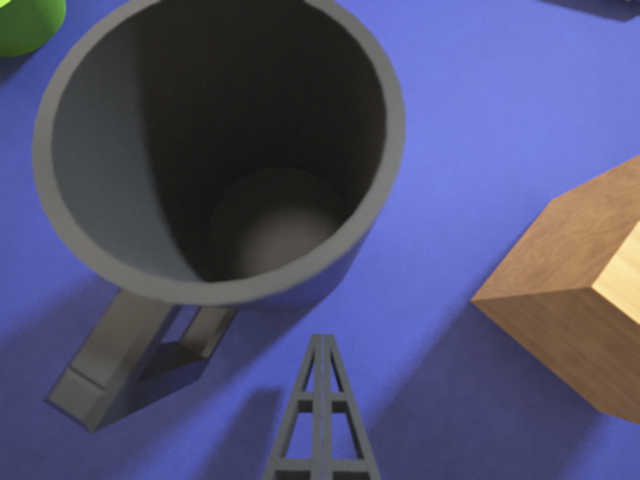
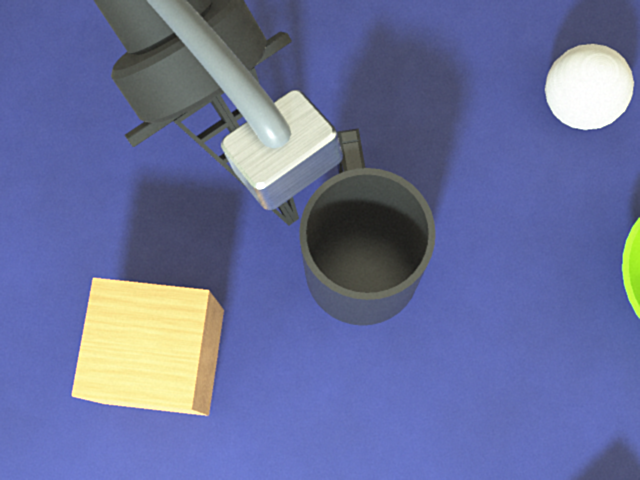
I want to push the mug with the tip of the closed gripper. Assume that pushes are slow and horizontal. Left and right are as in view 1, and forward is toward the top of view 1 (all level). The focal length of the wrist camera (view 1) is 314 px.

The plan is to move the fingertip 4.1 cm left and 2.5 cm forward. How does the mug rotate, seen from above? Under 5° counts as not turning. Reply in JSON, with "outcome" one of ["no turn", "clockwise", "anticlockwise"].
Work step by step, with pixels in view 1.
The push goes from (322, 340) to (212, 269).
In view 1, it goes mostly left.
The center of mass is at (256, 221). Projected to the push's height, it's at (263, 232).
The push's line passes below the center of mass.
Pushing left, below the center of mass, turns it clockwise.
Answer: {"outcome": "clockwise"}
